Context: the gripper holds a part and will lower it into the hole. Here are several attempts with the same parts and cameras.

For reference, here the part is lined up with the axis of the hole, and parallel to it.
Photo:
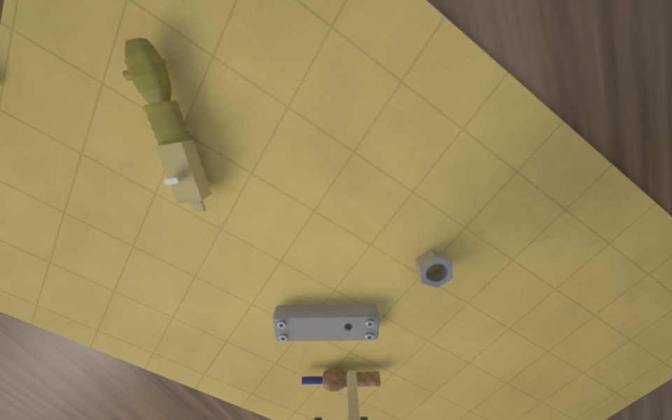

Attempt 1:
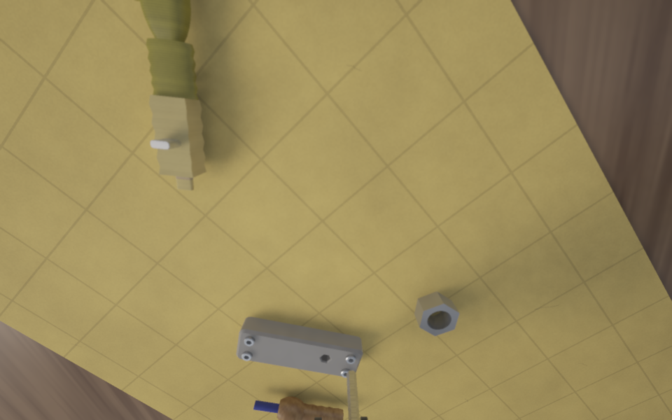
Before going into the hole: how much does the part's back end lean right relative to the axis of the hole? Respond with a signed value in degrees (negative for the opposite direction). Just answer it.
0
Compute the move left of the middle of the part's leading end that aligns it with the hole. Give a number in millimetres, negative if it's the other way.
12
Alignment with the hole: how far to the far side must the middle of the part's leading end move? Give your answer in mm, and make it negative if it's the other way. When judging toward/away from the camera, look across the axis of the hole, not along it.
-1
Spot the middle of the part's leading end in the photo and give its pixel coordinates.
(351, 373)
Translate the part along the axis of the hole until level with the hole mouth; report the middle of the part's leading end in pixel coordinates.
(350, 360)

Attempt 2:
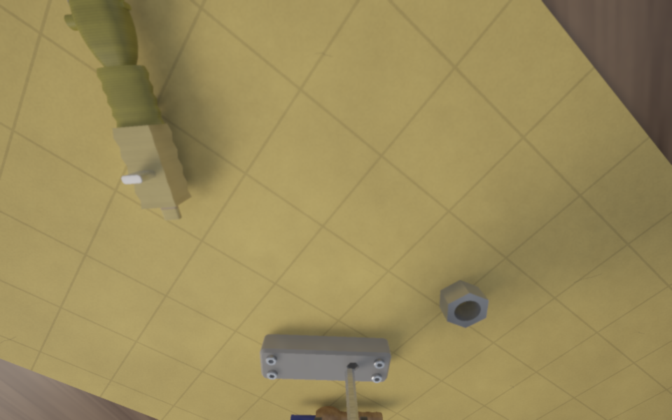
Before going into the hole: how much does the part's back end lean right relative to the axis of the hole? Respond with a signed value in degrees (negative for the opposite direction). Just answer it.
1
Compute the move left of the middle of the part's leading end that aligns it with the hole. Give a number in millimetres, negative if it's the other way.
-2
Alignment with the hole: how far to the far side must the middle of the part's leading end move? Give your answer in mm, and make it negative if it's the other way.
-1
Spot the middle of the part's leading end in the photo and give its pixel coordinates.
(349, 370)
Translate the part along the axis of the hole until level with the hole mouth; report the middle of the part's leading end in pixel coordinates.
(349, 368)

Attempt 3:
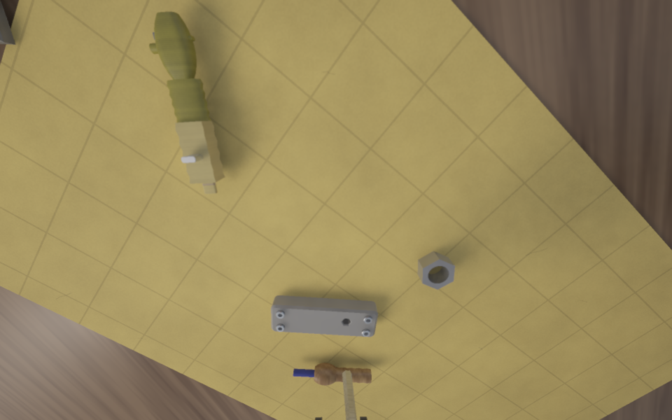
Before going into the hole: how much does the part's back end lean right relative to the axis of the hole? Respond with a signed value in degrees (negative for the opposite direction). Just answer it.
3
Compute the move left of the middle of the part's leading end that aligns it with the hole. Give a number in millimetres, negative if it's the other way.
-1
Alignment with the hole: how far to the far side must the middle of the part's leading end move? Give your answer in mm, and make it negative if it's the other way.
-2
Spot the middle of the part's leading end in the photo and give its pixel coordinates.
(346, 373)
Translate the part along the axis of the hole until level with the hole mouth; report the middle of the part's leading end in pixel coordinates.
(344, 324)

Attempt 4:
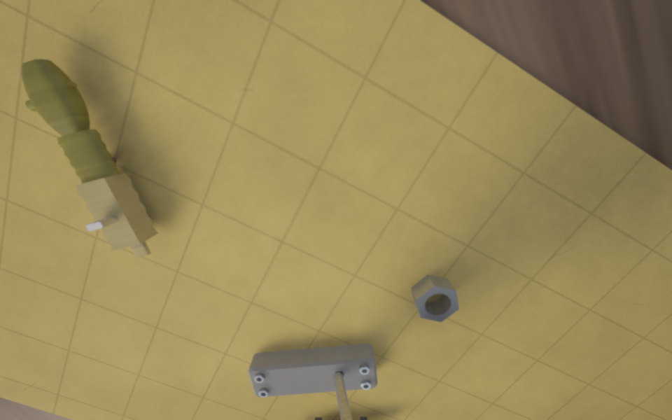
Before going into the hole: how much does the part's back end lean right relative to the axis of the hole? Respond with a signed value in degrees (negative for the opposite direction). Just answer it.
10
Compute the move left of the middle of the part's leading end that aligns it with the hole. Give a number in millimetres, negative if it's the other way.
-1
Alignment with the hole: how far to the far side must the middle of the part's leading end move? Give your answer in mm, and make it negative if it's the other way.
1
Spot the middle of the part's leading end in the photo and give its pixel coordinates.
(337, 375)
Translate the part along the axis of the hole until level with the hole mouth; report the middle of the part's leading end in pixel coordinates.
(337, 373)

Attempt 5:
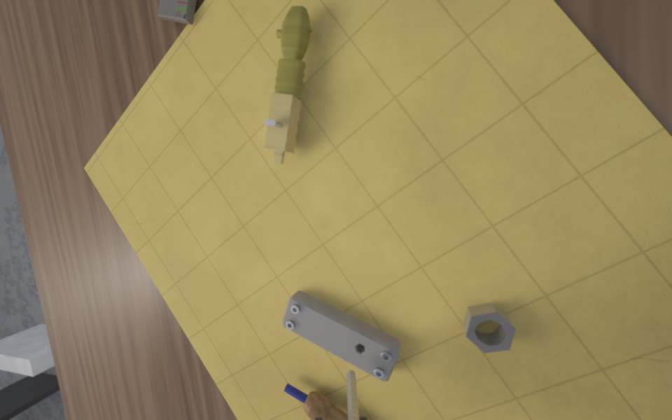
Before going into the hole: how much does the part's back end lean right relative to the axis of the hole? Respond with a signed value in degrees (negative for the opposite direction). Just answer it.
20
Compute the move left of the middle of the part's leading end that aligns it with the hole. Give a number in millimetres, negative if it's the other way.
-1
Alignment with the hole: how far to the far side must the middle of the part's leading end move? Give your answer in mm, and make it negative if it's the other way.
-8
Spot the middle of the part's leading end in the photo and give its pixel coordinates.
(350, 372)
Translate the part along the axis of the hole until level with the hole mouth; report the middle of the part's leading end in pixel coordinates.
(354, 362)

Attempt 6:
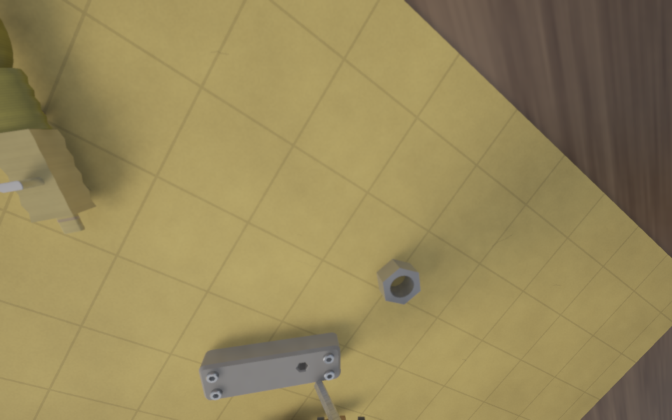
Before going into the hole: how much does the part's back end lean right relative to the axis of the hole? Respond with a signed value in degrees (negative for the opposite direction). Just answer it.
16
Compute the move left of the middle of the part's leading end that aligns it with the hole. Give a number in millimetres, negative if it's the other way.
6
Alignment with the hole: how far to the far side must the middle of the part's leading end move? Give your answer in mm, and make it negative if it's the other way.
-10
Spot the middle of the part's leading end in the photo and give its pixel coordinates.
(318, 383)
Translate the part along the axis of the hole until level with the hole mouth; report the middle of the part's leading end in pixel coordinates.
(318, 382)
